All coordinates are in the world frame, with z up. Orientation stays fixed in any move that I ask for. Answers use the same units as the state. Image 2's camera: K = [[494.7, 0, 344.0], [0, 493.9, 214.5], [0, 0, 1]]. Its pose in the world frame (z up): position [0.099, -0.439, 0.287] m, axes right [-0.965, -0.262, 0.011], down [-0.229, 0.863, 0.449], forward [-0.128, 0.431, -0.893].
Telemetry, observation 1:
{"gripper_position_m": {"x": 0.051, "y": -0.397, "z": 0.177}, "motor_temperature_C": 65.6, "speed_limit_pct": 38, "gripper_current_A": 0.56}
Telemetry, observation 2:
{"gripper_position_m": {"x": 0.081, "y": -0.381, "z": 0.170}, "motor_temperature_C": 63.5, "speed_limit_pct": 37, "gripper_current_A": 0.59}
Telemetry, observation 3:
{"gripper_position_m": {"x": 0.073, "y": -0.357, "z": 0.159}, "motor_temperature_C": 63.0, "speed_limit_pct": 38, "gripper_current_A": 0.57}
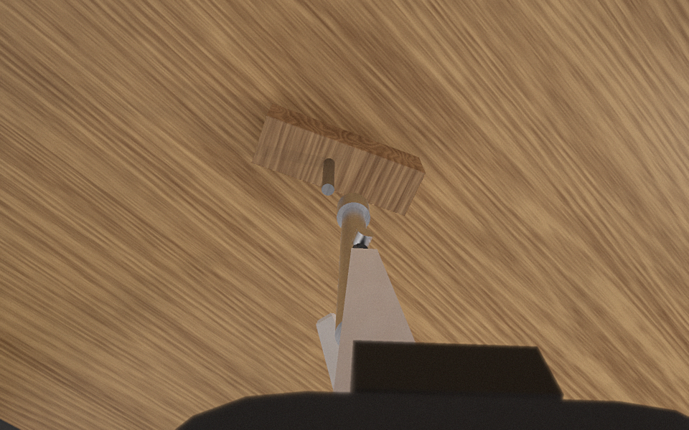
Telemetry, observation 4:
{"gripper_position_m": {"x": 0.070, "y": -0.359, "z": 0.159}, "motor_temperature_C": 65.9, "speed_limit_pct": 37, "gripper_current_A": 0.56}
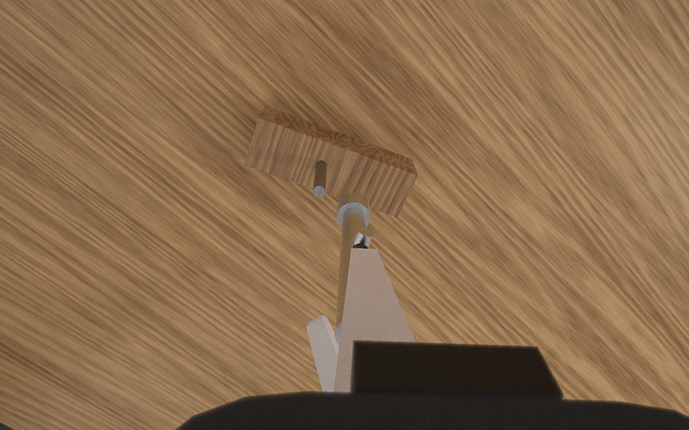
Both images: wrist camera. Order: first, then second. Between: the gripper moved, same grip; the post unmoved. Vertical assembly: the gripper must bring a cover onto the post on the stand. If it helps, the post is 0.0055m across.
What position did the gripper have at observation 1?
{"x": 0.051, "y": -0.397, "z": 0.177}
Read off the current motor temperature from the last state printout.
65.9 C
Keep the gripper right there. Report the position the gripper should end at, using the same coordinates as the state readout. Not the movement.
{"x": 0.070, "y": -0.359, "z": 0.159}
